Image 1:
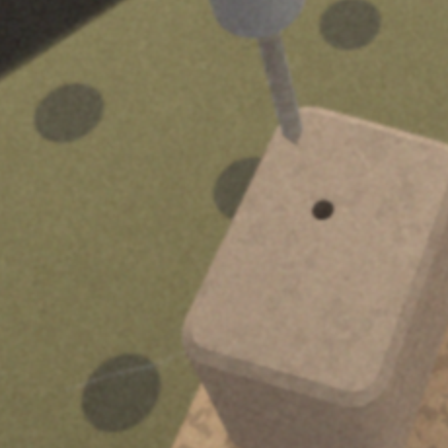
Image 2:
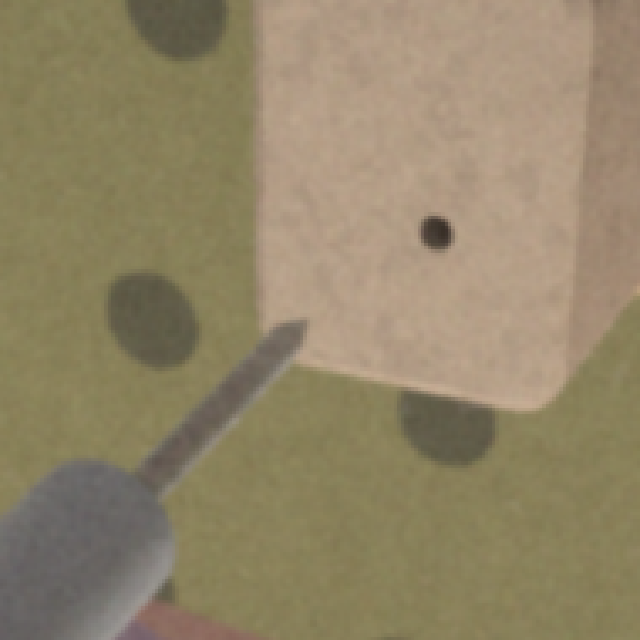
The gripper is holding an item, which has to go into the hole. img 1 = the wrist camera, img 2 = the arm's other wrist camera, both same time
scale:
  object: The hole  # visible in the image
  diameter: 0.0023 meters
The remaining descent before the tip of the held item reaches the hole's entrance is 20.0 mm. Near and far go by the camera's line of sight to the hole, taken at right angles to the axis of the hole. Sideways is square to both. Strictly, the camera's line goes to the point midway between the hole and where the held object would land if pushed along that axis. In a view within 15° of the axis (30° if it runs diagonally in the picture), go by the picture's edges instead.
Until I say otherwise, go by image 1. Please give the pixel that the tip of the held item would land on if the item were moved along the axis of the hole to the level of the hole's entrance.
x=314, y=230
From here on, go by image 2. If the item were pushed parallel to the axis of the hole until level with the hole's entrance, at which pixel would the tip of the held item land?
x=437, y=197
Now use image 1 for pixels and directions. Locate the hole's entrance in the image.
x=322, y=210
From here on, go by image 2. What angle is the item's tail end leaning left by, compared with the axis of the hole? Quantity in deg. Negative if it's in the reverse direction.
-1
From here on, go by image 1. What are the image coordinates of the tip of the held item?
x=295, y=144
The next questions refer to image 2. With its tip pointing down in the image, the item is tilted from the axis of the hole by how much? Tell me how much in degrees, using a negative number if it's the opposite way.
-1
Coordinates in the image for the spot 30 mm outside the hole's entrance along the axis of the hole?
x=227, y=435
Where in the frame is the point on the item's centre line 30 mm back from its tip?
x=43, y=592
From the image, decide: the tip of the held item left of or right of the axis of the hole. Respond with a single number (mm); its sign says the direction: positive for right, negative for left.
0.2
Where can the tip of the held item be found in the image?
x=305, y=320
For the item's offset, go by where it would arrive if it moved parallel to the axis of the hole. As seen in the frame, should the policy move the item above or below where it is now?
Below
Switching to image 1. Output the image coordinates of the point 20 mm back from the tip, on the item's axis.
x=266, y=27
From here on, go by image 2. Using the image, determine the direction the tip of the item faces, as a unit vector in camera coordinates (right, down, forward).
[0.28, -0.57, 0.77]
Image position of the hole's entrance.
x=436, y=233
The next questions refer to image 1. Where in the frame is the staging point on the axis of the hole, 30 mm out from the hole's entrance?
x=295, y=69
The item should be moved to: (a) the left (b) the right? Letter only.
b
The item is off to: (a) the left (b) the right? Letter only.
a
